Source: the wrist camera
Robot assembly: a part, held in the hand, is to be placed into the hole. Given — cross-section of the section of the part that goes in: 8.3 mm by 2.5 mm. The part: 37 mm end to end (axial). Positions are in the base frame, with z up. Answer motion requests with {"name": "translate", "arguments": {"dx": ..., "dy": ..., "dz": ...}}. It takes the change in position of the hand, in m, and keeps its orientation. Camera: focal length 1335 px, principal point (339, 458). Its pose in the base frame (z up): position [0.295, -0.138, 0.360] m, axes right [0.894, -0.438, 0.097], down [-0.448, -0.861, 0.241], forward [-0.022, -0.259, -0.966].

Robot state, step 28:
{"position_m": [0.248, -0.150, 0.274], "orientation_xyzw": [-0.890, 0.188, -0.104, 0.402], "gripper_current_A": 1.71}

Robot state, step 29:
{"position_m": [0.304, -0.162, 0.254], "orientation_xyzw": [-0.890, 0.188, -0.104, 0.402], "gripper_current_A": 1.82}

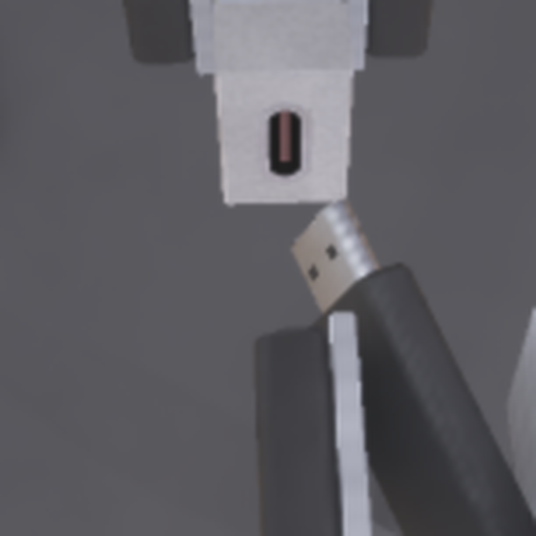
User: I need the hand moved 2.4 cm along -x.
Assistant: {"name": "translate", "arguments": {"dx": -0.024, "dy": 0.000, "dz": 0.000}}
